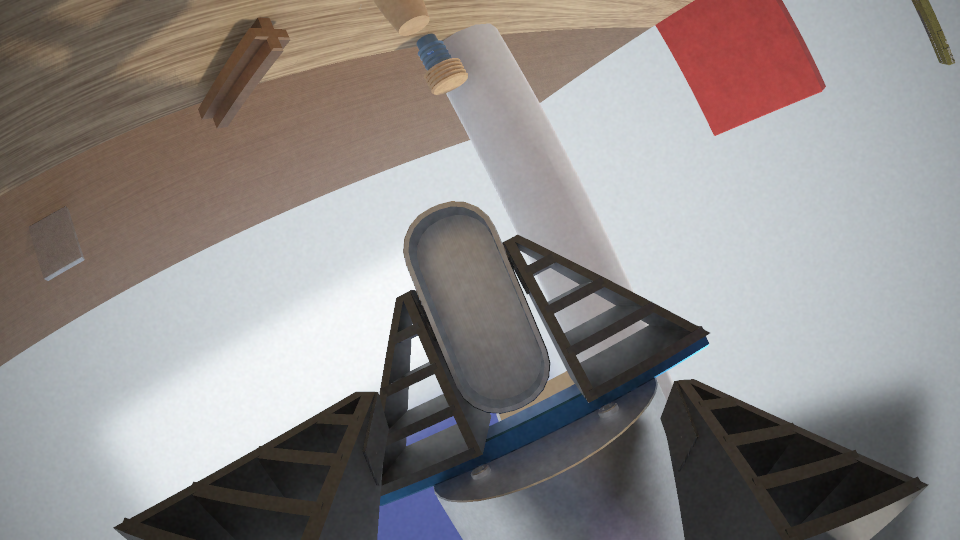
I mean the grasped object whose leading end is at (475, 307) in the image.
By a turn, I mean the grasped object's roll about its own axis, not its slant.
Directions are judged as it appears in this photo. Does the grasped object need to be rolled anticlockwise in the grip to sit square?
Yes

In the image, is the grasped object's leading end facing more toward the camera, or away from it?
Toward
